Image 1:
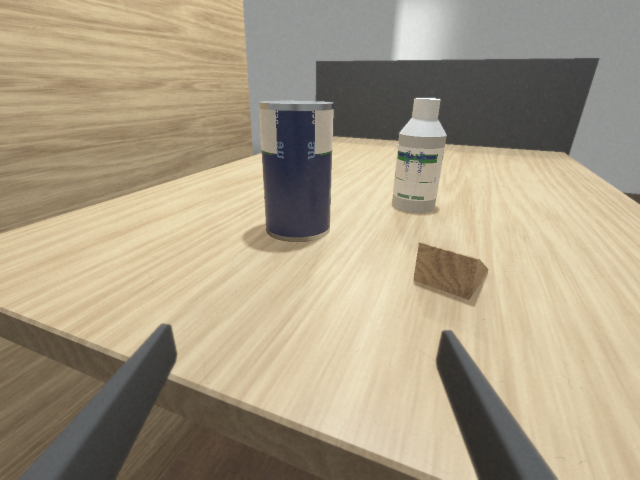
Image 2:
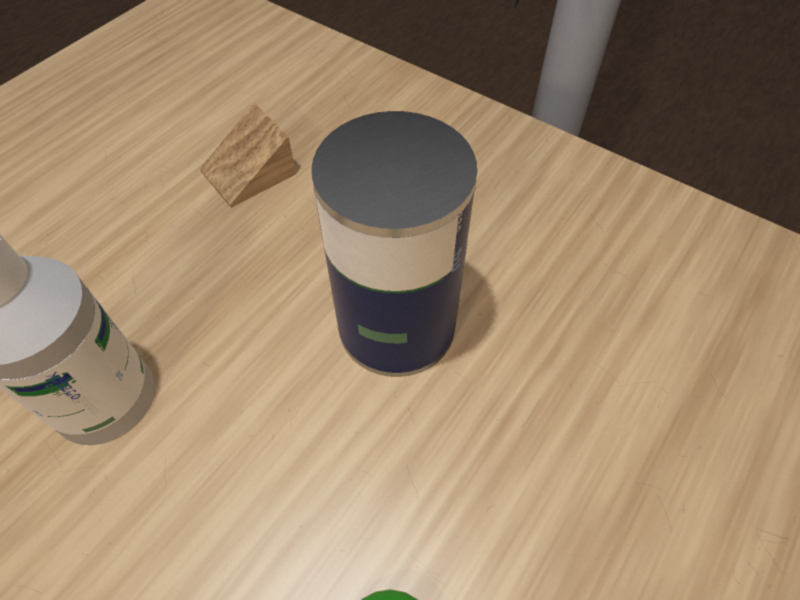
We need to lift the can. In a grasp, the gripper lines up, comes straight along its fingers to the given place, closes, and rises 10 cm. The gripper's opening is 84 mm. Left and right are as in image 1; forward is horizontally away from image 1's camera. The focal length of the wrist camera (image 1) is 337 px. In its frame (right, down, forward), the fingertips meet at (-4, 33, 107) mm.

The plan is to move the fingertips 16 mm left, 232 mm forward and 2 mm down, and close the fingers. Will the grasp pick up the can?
Yes

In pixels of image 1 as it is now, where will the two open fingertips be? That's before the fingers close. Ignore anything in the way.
(253, 173) and (342, 175)

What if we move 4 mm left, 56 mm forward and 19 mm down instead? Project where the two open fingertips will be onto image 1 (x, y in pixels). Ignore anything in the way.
(217, 293) and (388, 297)

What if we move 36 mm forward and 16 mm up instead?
(203, 247) and (415, 251)
